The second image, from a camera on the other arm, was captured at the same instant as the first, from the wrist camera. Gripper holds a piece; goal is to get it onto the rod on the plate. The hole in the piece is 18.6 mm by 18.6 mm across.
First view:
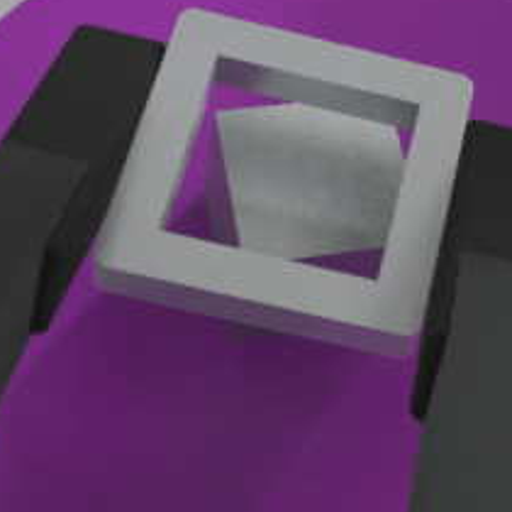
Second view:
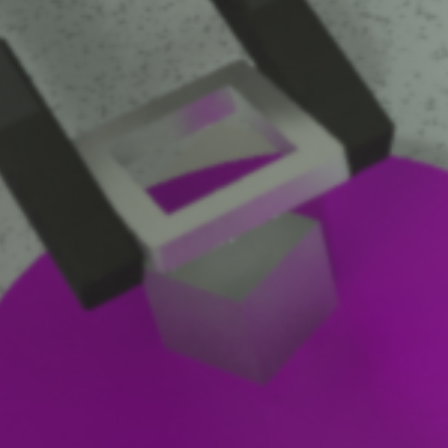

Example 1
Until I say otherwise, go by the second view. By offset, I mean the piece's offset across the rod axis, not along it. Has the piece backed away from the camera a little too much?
Yes

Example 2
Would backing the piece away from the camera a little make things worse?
Yes

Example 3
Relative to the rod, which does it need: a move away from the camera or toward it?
toward

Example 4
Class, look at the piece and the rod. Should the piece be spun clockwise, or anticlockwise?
anticlockwise

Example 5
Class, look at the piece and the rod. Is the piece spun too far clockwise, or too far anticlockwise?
clockwise
